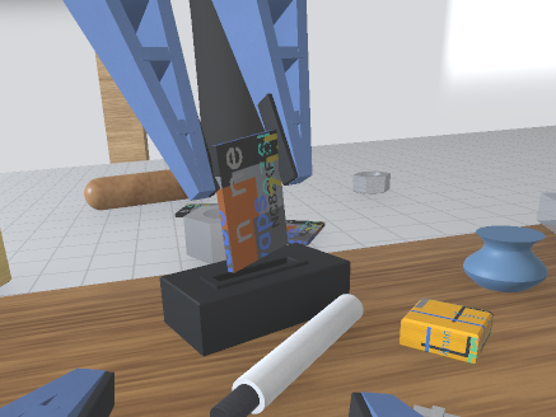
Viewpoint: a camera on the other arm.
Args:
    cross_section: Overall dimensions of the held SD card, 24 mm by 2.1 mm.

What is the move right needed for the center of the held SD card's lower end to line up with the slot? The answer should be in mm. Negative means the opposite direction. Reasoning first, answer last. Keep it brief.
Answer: Leading end at x=259, y=257, slot at x=255, y=268
Gap along the axis ≈ 5.4 mm
Pushed straight in, it lands at x=260, y=276
Its miss has a component of 4.8 px right
Scale that way ≈ 3.56 px/mm
Offset = 4.8 / 3.56 = 1.3 mm
=> -1.3

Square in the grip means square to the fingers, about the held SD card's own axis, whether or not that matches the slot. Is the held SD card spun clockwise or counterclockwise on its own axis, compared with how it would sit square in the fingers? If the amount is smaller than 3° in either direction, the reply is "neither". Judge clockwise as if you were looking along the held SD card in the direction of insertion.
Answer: Counterclockwise

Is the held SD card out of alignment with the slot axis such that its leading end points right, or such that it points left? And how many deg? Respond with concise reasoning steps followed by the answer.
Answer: Leading end at x=259, y=257
30 mm back along its center line: x=245, y=145
If it were straight, that would be at x=256, y=144
The difference has a component of 10.6 px left
At about 4.01 px/mm, that's 10.6 / 4.01 = 2.6 mm
Its upper end leans asin(2.6 / 30) = 5° that way, so its leading end points right
=> Right, 5°

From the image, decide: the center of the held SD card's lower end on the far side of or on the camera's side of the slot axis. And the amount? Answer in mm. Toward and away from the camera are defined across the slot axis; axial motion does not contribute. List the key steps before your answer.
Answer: Leading end at x=259, y=257, slot at x=255, y=268
Gap along the axis ≈ 5.4 mm
Pushed straight in, it lands at x=260, y=276
Its miss has a component of 7.9 px towards the camera
Scale that way ≈ 1.26 px/mm
Offset = 7.9 / 1.26 = 6.3 mm
=> Camera's side, 6.3 mm

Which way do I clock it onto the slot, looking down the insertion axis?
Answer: Clockwise

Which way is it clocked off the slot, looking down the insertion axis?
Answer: Counterclockwise

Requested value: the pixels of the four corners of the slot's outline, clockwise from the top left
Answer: x=212, y=276, x=287, y=256, x=295, y=260, x=220, y=280

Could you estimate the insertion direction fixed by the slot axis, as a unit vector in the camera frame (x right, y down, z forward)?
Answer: [0.07, 0.93, 0.35]

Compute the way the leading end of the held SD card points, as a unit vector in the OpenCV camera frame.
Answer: [0.16, 0.93, 0.34]

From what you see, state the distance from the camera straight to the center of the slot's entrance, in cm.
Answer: 14.0 cm

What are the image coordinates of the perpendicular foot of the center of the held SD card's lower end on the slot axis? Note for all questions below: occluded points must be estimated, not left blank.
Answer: x=254, y=250
